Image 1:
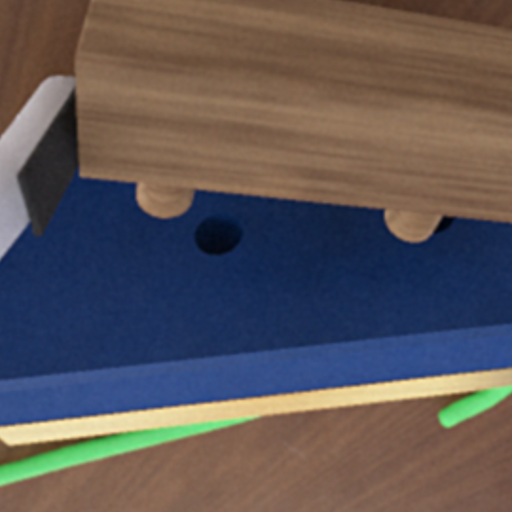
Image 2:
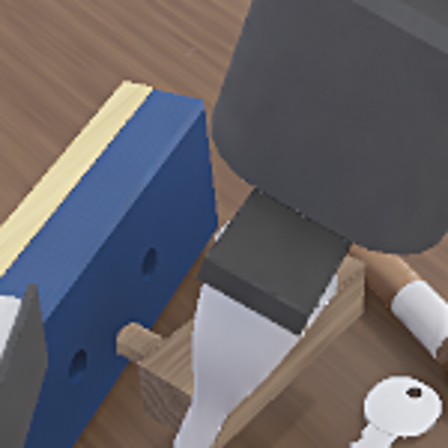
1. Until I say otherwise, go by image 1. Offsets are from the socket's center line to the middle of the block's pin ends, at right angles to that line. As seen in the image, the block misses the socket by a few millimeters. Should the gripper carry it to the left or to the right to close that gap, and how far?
To the right, 5.4 mm
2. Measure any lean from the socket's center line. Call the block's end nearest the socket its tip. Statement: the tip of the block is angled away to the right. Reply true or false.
false
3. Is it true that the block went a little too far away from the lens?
No
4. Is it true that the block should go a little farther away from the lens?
Yes
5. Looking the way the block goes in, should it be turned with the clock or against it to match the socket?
Against it
